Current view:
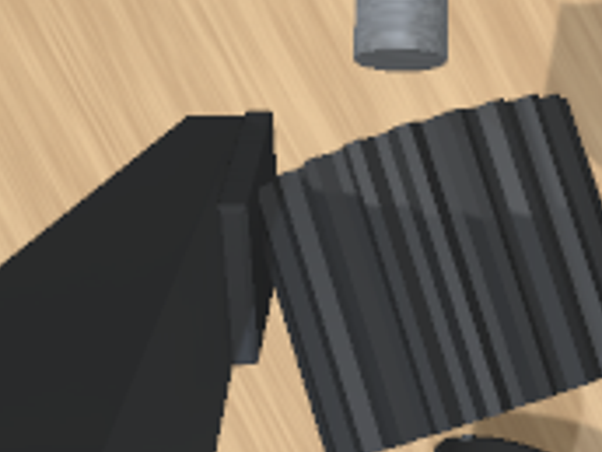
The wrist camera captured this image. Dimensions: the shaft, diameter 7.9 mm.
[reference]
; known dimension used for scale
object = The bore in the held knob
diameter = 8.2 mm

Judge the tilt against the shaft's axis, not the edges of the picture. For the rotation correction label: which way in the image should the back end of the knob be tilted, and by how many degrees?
Left, 18.4°

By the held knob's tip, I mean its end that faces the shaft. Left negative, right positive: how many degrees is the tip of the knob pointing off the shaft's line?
-18.4°

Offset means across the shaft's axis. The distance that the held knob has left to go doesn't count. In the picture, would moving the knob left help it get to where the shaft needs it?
Yes

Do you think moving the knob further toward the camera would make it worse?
No

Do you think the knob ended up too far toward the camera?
No
